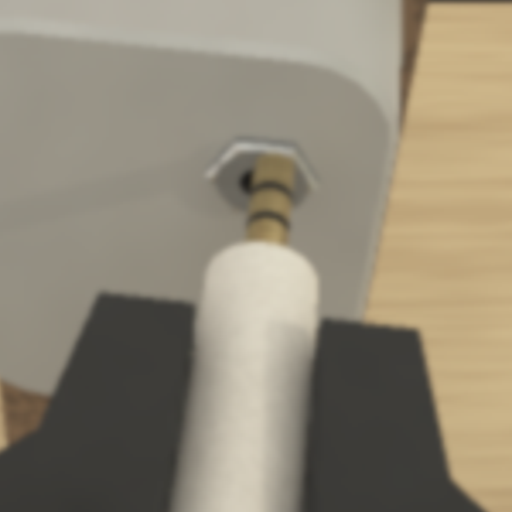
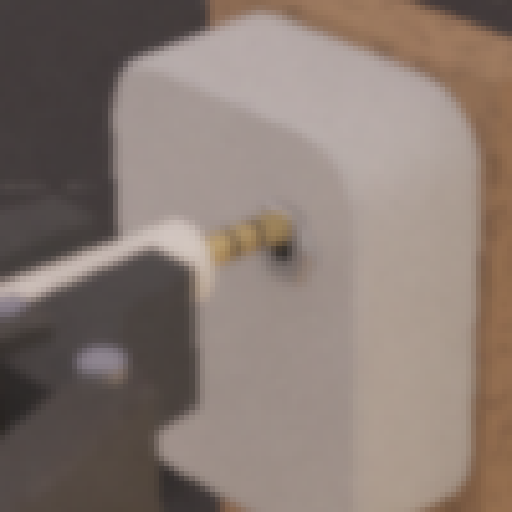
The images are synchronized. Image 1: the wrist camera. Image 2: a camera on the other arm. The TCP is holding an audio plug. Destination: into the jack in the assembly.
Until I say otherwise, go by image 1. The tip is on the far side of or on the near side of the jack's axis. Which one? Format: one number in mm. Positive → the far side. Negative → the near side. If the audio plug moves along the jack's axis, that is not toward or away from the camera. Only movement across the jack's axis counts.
-3.0
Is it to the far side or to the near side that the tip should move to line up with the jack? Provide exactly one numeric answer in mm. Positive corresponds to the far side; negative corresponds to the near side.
3.0
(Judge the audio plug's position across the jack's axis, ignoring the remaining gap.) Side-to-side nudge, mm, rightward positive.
-1.0 mm
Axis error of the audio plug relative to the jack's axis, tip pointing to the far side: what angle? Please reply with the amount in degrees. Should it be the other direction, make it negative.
2.7
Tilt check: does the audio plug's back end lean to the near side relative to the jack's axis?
Yes
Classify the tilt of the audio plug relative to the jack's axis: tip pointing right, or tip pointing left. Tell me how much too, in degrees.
0.2° right
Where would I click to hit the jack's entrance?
(261,183)
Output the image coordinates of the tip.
(275,162)
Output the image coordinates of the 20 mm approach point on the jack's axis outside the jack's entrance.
(240,368)
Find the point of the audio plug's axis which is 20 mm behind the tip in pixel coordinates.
(255,340)
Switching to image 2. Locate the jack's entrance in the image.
(279,244)
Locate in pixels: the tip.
(283,223)
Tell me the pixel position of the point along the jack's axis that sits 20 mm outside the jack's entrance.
(139,308)
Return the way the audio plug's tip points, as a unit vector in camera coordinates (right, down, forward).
[0.79, -0.36, 0.49]
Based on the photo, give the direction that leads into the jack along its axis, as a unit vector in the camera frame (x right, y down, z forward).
[0.79, -0.40, 0.46]
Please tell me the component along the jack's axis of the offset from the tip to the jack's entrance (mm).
0.2
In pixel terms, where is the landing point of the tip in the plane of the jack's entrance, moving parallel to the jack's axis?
(285,222)
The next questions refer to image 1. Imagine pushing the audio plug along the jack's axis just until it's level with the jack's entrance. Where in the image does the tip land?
(275,161)
